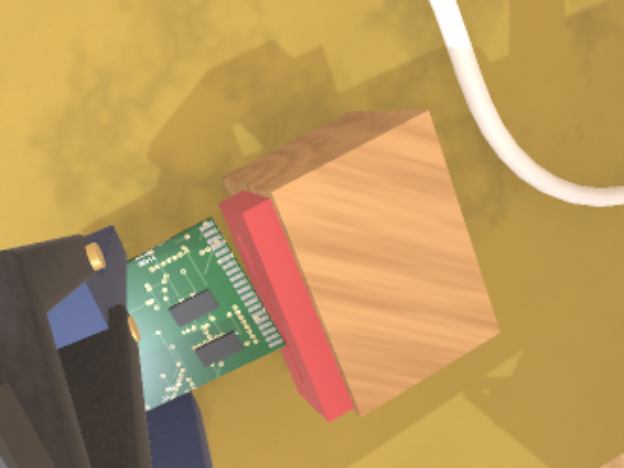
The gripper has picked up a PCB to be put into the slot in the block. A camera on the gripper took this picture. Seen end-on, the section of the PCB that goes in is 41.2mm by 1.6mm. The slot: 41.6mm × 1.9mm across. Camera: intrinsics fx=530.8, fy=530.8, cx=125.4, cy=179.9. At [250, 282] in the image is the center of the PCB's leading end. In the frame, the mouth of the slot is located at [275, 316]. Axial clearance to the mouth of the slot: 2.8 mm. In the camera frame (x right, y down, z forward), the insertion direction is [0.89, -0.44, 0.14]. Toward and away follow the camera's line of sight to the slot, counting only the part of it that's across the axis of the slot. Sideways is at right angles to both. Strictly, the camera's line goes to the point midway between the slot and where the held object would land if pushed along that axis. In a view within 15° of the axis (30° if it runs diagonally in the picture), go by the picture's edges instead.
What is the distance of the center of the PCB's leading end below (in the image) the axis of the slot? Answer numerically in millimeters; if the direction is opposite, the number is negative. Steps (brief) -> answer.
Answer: Leading end at [250, 282], slot at [275, 316]
Gap along the axis ≈ 2.8 mm
Pushed straight in, it lands at [259, 277]
Its miss has a component of 41.5 px toward the top of the picture
Scale that way ≈ 4.03 px/mm
Offset = 41.5 / 4.03 = 10.3 mm
=> -10.3
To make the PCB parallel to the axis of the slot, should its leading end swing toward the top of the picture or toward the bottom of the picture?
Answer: Up
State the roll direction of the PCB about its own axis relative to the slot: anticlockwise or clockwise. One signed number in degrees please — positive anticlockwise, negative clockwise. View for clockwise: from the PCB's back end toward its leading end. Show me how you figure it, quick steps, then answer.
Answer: Across its leading end, its midline runs from [212, 217] to [285, 343]
Matched to the slot, that would run from [211, 217] to [285, 343]
So it's rolled about 1° clockwise
=> -1
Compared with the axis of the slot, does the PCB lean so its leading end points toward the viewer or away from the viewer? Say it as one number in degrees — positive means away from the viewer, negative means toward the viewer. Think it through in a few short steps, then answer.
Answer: If it were straight, the PCB would be seen about 75° from end-on
It's seen about 94° from end-on
Its back end leans 94 - 75 = 19° away from the viewer, so its leading end points toward the viewer
=> -19
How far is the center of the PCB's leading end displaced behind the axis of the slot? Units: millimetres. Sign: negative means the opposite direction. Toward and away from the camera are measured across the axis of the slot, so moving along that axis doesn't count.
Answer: -6.2
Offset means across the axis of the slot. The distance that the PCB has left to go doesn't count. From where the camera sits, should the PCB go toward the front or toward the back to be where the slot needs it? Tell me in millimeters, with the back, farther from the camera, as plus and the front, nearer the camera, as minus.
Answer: +6.2 mm
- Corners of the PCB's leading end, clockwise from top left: [211, 216], [284, 341], [286, 344], [212, 218]
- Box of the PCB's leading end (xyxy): [211, 216, 286, 344]
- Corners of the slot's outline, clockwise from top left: [244, 246], [248, 248], [304, 382], [300, 378]
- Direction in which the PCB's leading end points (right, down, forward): [0.86, -0.48, -0.17]
